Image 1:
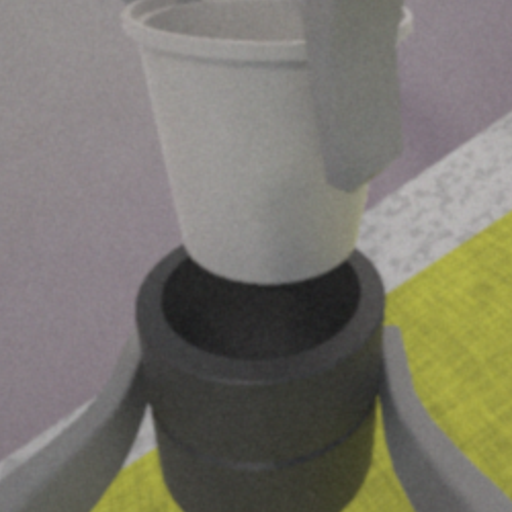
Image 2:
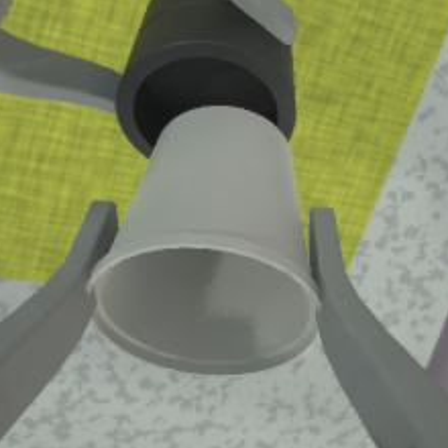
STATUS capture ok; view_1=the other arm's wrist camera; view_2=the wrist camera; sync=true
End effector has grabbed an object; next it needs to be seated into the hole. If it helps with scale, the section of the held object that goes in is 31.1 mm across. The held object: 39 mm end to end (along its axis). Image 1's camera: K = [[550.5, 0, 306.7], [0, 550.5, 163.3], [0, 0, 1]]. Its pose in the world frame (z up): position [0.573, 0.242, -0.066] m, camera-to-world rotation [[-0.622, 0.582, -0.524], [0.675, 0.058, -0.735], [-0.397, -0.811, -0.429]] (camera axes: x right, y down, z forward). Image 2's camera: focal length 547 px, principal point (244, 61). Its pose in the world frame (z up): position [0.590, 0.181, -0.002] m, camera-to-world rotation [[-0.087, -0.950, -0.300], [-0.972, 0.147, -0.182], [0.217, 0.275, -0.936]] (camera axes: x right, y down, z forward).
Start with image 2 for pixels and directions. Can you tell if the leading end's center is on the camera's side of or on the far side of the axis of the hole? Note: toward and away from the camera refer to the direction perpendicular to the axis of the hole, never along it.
far side
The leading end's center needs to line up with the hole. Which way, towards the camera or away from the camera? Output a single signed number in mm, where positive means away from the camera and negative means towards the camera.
-5.6
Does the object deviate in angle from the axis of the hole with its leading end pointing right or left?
right
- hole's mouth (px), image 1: (262, 286)
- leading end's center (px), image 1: (271, 228)
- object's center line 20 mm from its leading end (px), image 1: (270, 125)
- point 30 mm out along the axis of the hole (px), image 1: (255, 124)
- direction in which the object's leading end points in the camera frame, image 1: [-0.02, 0.89, 0.45]
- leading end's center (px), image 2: (223, 157)
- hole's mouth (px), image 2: (205, 116)
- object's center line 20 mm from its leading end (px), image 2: (214, 229)
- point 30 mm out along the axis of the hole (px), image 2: (191, 221)
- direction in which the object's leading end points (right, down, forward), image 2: [0.06, -0.58, 0.81]
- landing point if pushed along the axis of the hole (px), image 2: (225, 136)
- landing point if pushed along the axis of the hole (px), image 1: (272, 260)
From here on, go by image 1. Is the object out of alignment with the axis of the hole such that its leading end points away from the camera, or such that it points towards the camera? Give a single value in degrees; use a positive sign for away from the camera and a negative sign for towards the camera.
1
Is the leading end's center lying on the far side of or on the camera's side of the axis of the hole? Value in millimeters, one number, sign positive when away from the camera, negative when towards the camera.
7.5
